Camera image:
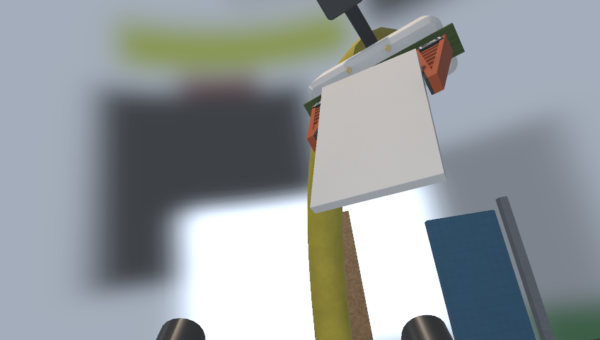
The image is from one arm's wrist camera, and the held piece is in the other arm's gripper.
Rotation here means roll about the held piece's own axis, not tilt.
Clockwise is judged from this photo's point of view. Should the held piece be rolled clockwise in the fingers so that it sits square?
No
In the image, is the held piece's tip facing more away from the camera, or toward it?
Toward
